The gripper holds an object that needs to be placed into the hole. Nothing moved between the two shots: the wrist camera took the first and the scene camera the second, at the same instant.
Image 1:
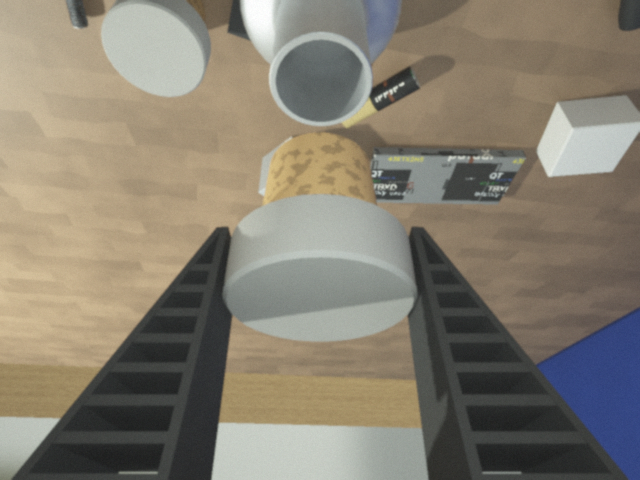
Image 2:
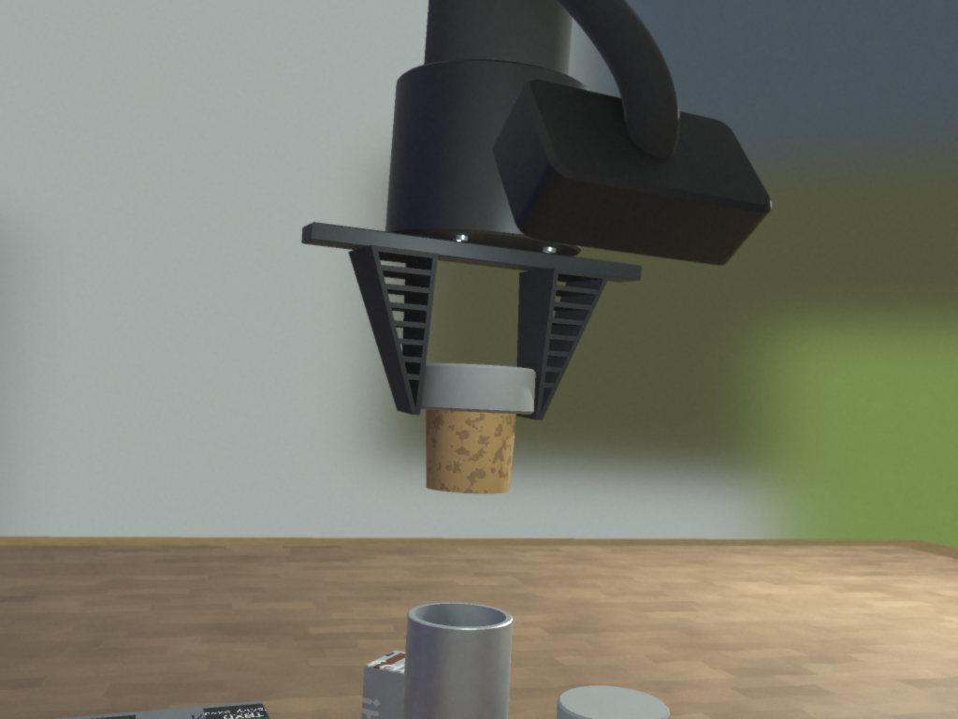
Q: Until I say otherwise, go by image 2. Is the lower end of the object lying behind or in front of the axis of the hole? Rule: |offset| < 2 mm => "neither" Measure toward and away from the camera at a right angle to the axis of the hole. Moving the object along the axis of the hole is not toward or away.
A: neither
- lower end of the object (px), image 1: (319, 172)
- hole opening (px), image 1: (321, 84)
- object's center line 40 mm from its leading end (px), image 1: (319, 291)
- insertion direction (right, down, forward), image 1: [0.00, -0.81, 0.58]
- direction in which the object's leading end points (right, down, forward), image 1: [0.00, -0.81, 0.58]
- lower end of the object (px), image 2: (467, 488)
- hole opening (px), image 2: (460, 614)
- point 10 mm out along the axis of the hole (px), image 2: (461, 586)
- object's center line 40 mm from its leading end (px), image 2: (473, 378)
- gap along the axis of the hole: 45 mm
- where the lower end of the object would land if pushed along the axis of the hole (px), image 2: (461, 614)
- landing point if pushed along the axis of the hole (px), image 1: (319, 84)
